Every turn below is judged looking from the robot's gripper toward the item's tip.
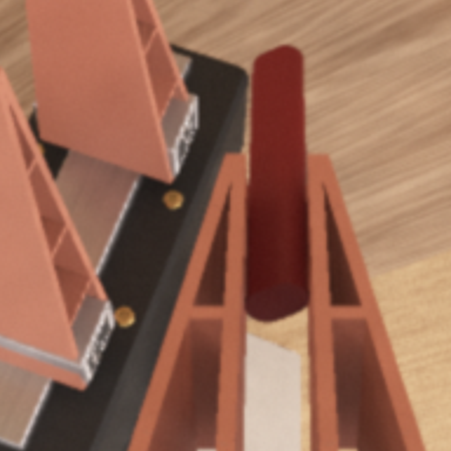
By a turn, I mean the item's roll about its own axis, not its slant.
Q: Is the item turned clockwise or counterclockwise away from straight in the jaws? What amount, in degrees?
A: counterclockwise, 29.7°
